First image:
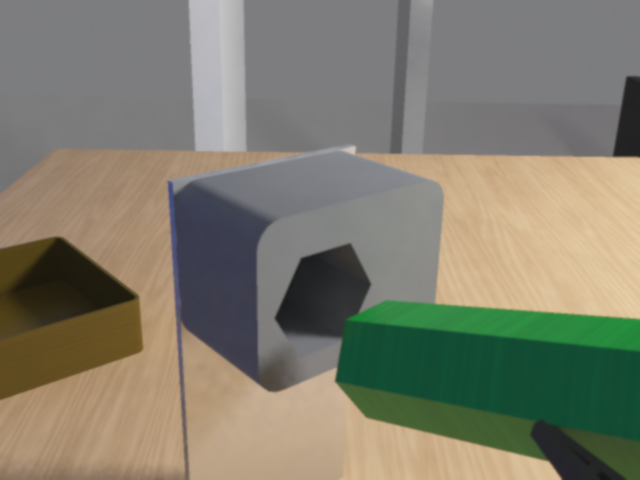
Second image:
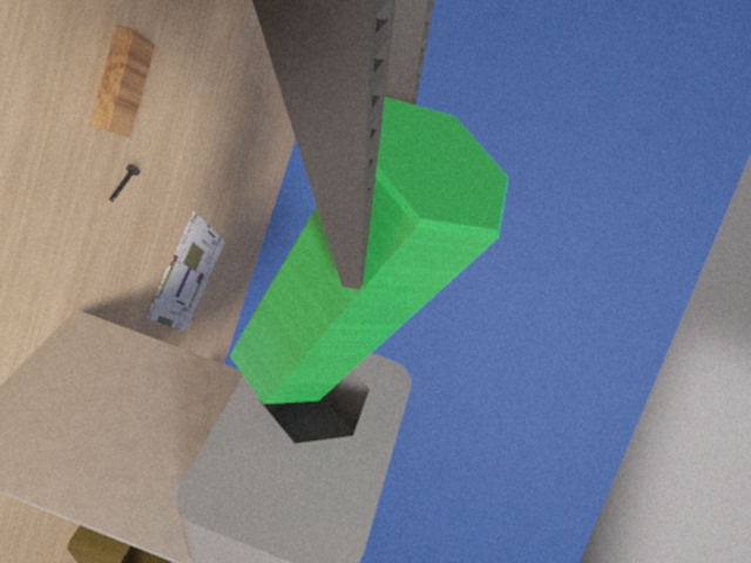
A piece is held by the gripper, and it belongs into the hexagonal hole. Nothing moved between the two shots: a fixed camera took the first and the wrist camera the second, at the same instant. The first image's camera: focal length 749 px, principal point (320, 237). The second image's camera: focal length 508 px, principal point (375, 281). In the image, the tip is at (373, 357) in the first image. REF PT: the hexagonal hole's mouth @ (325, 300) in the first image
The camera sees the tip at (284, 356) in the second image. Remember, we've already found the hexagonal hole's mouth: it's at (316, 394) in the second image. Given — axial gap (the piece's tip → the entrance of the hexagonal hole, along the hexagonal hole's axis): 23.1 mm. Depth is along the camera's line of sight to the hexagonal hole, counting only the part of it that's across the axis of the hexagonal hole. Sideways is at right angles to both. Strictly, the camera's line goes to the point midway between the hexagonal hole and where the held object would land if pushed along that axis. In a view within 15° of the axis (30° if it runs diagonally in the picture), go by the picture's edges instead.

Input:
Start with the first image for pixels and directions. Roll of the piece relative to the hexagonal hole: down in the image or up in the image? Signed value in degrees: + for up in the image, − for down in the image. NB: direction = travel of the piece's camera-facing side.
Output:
-2
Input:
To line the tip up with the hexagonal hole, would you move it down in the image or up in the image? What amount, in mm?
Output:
Up, 9.0 mm
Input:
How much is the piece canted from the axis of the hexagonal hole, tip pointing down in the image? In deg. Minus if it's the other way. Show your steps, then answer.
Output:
Tip at (373, 357)
50 mm back along its center line: (493, 376)
If it were straight, that would be at (486, 425)
The difference has a component of 46.1 px up in the image
At about 3.32 px/mm, that's 46.1 / 3.32 = 13.9 mm
Its rear end leans asin(13.9 / 50) = 16° that way, so its tip points down in the image
Answer: 16
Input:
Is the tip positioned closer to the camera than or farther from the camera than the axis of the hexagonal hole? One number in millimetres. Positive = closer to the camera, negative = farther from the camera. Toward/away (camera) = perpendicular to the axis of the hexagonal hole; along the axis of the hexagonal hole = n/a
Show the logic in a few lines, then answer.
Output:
The first image: tip at (373, 357), hexagonal hole at (325, 300)
The second image: tip at (284, 356), hexagonal hole at (316, 394)
Let g be the gap along the axis, d the offset away from the first image's camera, and s the offset downward in the first image
s ≈ 9.0 mm
In the first image it looks 24.6 mm out along the axis: 0.73 g + 0.68 d - 0.02 s = 24.6
In the second image it looks 11.4 mm out along the axis: 0.52 g - 0.56 d + 0.65 s = 11.4
Solving: g = 23.2 mm, d = 11.6 mm
Answer: -11.6
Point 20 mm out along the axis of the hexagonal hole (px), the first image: (362, 321)
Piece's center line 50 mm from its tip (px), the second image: (335, 292)
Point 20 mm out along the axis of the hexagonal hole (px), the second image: (322, 367)
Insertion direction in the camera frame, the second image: [-0.19, 0.68, 0.71]
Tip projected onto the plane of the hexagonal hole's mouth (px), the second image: (281, 389)
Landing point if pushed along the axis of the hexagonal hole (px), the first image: (331, 332)
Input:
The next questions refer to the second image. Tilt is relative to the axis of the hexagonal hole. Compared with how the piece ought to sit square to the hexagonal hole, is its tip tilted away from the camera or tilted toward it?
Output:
Away from the camera
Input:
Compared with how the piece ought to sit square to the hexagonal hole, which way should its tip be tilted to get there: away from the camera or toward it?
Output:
Toward it
